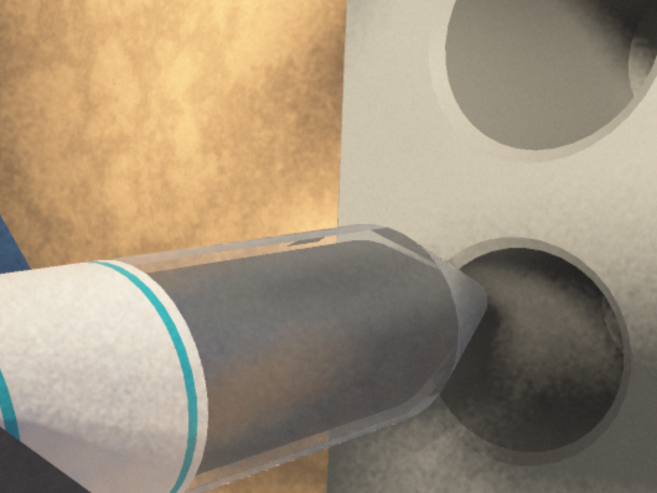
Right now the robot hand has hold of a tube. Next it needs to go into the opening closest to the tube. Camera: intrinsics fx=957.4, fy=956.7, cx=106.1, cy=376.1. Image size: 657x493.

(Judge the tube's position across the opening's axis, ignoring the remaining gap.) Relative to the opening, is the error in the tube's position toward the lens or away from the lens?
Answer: Away from the lens
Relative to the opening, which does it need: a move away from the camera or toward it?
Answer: toward
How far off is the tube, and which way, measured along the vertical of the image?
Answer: 9 mm toward the top
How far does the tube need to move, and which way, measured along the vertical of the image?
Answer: 9 mm toward the bottom
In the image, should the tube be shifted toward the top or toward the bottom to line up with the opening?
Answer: Toward the bottom
